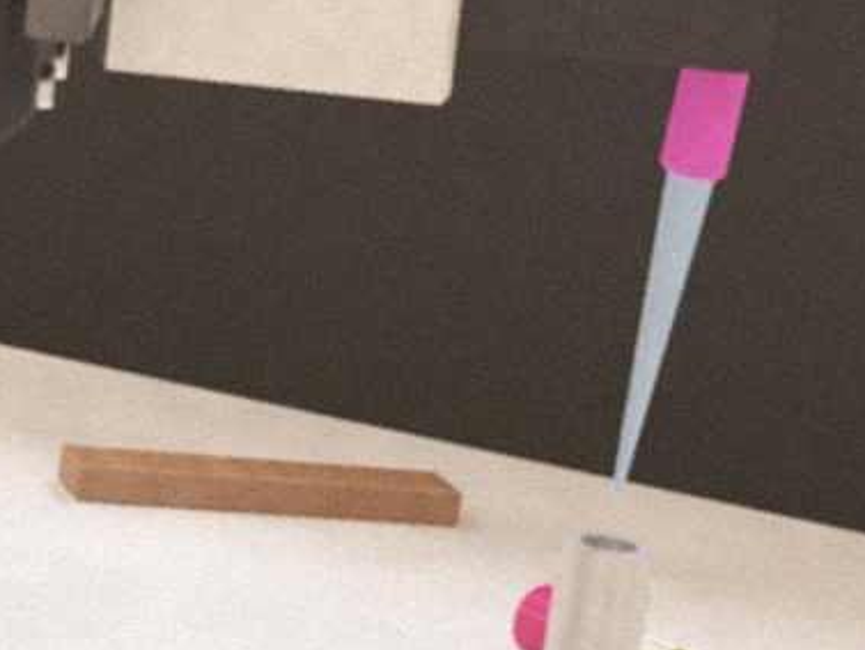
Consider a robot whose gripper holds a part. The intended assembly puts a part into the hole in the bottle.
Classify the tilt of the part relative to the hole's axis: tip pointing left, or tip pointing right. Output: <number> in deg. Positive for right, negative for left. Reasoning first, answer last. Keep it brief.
Tip at (616, 490)
30 mm back along its center line: (675, 240)
If it were straight, that would be at (656, 236)
The difference has a component of 19.5 px right
At about 8.78 px/mm, that's 19.5 / 8.78 = 2.2 mm
Its upper end leans asin(2.2 / 30) = 4° that way, so its tip points left
So: -4
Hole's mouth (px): (609, 543)
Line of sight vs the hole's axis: 77°
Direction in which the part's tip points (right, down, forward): [-0.21, 0.97, 0.09]
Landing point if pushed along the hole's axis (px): (608, 542)
